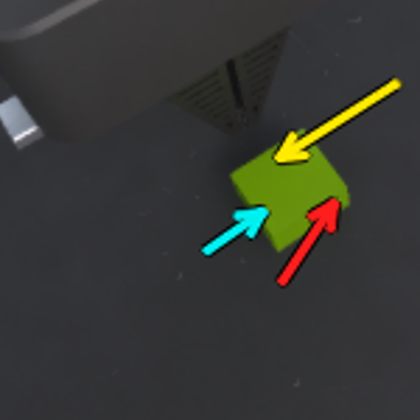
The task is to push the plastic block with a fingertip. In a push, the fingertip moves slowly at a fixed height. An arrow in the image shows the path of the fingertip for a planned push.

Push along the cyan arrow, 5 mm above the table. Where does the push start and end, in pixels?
From (207, 250) to (262, 212)

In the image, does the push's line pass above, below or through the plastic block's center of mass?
Through it

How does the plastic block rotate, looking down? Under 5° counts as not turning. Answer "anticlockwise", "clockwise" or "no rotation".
no rotation
